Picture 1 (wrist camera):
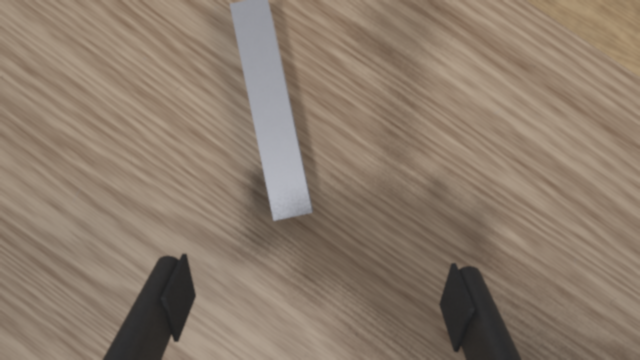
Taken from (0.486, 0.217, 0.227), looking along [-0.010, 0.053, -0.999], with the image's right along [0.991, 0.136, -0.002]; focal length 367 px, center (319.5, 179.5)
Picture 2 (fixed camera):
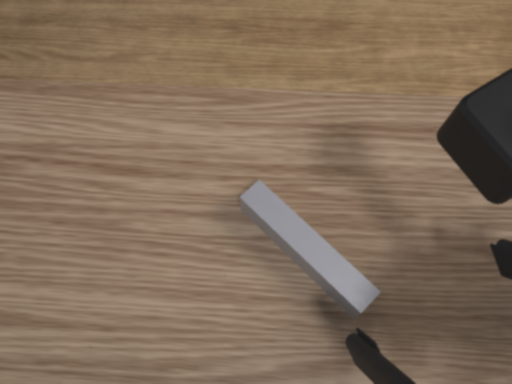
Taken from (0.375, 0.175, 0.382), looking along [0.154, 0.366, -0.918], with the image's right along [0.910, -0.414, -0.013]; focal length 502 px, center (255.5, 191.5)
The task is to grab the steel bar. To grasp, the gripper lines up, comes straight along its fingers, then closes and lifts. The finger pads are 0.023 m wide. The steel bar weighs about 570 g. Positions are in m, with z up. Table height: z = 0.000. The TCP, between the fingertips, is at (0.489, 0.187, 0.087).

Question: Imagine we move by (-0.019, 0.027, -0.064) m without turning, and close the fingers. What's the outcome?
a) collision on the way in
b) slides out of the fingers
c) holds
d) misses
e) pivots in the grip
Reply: e

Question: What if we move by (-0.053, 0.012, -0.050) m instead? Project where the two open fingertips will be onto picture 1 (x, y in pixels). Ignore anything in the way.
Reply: (128, 217) and (312, 223)

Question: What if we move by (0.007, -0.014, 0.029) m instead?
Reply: (174, 347) and (496, 358)

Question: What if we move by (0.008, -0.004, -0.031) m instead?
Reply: (232, 273) and (439, 280)

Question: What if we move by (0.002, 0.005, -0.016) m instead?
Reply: (211, 256) and (438, 264)

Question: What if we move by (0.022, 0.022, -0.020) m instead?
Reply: (266, 221) and (486, 228)

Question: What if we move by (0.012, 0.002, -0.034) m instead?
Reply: (242, 258) and (445, 265)

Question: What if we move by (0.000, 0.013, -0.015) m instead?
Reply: (210, 236) and (436, 244)
